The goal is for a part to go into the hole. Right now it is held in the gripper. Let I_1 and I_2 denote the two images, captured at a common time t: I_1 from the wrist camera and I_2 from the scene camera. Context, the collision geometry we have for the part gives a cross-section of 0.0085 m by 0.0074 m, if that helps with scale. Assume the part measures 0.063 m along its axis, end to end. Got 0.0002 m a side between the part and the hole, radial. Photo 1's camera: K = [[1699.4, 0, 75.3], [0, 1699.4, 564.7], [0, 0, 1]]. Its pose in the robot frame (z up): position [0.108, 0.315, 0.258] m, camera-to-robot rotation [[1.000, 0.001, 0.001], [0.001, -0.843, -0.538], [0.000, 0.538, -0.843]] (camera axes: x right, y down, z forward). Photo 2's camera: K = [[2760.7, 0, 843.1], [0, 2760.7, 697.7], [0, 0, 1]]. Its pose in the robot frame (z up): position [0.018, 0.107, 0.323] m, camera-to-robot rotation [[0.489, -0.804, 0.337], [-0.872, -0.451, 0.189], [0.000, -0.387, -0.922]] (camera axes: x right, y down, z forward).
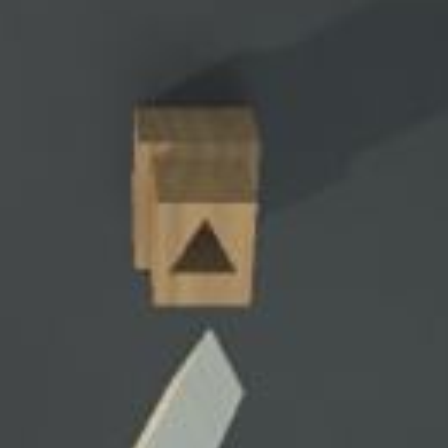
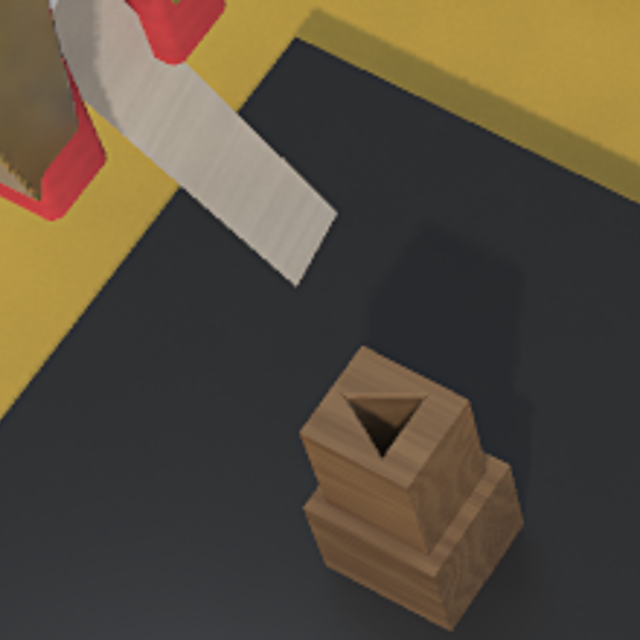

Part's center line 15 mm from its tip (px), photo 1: (178, 424)
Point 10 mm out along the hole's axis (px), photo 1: (209, 285)
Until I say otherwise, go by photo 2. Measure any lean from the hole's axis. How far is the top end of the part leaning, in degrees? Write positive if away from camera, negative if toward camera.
-10°
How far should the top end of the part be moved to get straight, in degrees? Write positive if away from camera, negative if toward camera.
+10°
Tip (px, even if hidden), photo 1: (208, 366)
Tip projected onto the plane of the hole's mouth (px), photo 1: (189, 239)
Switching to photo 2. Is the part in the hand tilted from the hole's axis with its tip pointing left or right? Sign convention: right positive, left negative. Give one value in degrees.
13
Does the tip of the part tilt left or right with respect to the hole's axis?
Right
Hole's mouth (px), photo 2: (384, 416)
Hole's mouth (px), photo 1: (204, 255)
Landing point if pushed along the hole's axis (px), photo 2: (358, 421)
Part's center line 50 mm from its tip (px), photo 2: (95, 54)
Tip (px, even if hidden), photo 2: (297, 241)
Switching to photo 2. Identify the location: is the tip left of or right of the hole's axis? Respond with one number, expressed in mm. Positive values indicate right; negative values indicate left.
-2.9
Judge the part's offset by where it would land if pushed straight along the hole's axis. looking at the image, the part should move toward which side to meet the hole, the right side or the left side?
the right side
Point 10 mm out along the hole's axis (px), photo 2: (370, 372)
